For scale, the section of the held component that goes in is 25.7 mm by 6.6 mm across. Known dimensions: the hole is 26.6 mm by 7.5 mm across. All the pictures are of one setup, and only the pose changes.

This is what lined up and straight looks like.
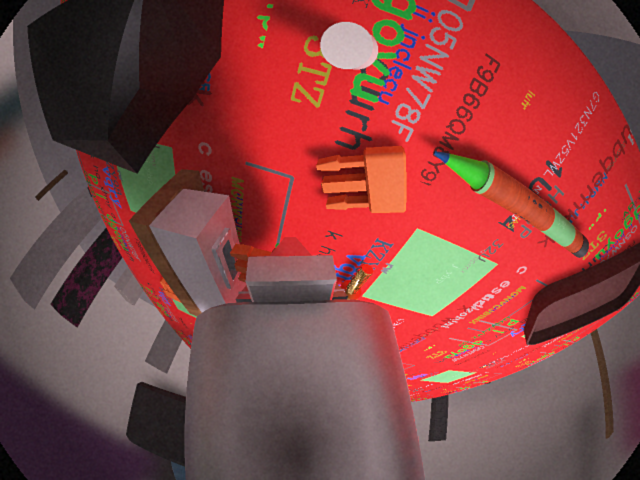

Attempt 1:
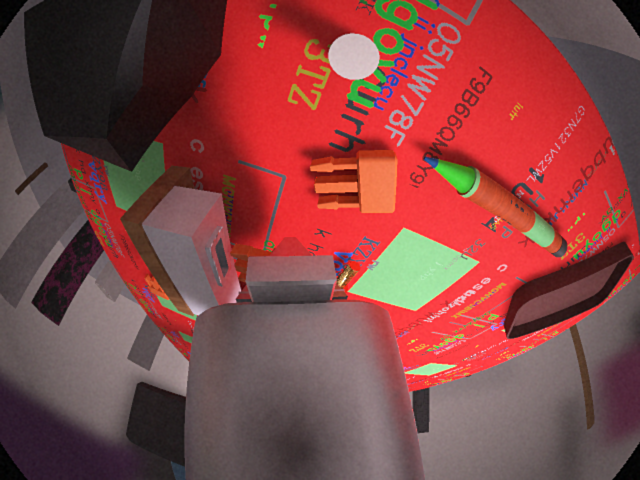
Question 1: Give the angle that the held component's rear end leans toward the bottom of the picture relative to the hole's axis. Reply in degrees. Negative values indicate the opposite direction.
1
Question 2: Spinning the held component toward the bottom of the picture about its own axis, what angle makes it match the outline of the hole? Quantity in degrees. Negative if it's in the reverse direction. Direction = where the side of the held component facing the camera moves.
0
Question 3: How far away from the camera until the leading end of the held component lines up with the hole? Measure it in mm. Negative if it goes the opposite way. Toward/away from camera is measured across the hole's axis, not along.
-0.1
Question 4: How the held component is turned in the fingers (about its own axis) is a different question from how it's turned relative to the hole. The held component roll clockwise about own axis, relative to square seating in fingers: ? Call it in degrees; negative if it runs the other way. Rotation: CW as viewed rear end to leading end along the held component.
0
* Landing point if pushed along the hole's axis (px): (222, 259)
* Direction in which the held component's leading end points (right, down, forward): [-0.98, -0.20, 0.08]
